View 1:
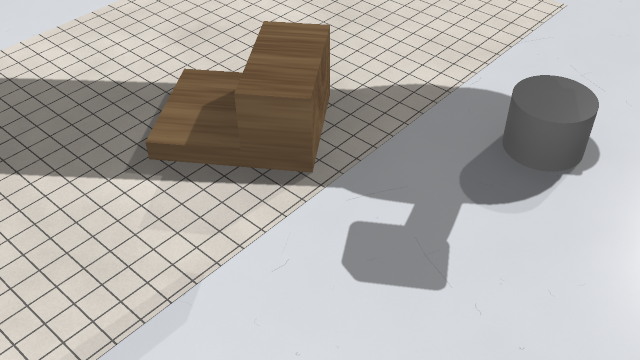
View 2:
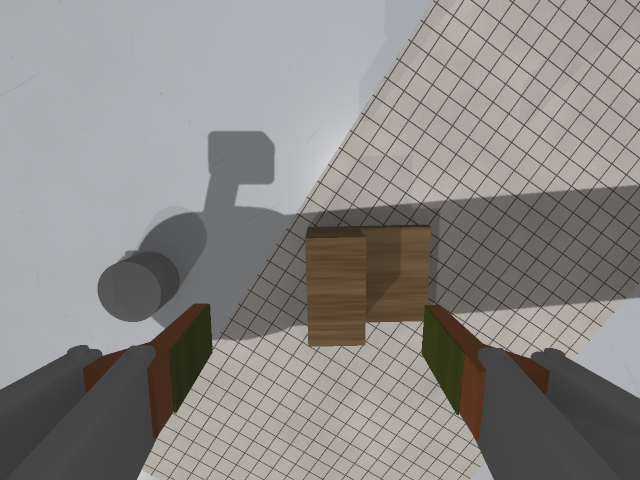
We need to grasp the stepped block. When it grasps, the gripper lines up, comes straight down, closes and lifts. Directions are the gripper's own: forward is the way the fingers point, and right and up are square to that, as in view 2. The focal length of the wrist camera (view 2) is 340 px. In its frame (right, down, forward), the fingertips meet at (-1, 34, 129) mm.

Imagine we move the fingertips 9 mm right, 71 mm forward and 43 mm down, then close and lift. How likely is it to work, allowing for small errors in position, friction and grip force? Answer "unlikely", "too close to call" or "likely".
too close to call

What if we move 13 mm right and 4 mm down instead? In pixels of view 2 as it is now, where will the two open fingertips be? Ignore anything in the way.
(247, 337) and (457, 338)

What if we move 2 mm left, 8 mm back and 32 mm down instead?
(203, 417) and (416, 418)
